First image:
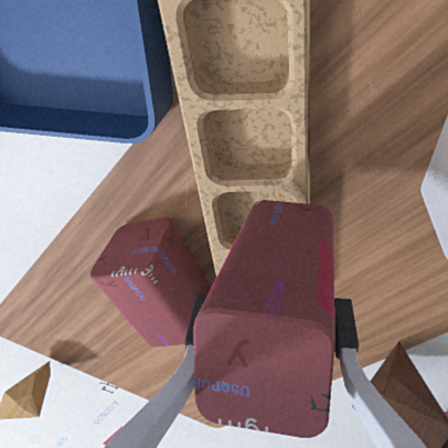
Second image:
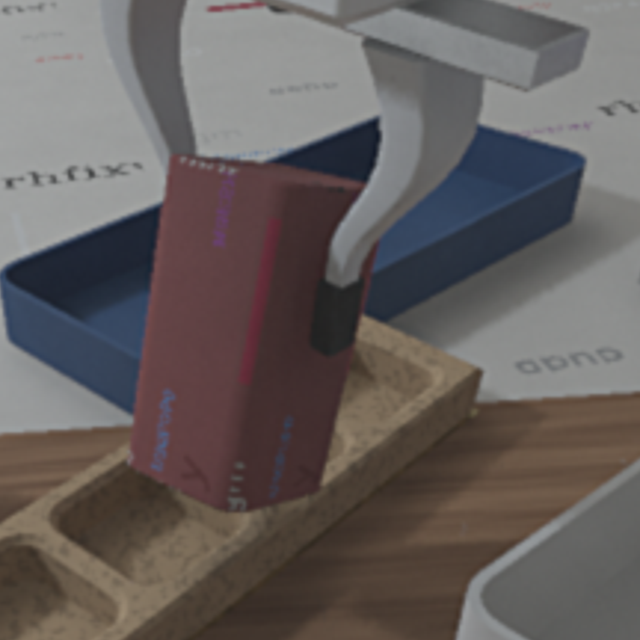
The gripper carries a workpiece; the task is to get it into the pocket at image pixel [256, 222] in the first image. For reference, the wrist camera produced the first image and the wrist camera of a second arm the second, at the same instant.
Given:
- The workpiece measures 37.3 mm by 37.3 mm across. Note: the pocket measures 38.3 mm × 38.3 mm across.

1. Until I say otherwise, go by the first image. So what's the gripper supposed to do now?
Tilt the workpiece's back end 8° right and 18° farther from the camera, pivoting on its tip. Roll it 3° counterclockwise, as seen from its back end. Move the workpiece 17 mm left and 9 mm farther from the camera. Then guide it straight in.
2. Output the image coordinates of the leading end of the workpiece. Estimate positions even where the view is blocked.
(290, 239)
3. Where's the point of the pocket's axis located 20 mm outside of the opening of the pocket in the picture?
(253, 255)
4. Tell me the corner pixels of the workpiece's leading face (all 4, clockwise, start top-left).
(252, 199), (332, 206), (327, 278), (251, 270)
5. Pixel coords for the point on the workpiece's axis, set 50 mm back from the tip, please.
(271, 326)
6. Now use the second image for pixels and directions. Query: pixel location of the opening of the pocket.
(149, 515)
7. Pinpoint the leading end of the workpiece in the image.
(224, 477)
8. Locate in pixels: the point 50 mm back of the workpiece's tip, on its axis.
(264, 259)
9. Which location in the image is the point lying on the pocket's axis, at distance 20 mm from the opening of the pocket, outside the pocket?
(150, 452)
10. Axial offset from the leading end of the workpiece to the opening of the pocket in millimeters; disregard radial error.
18 mm
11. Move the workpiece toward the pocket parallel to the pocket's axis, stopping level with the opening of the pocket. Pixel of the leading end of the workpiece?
(219, 532)
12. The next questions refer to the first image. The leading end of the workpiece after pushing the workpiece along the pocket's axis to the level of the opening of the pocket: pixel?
(290, 211)
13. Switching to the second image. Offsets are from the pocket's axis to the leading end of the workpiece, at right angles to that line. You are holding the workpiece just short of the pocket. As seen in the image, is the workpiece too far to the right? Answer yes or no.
Yes
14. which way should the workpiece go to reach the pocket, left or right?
left
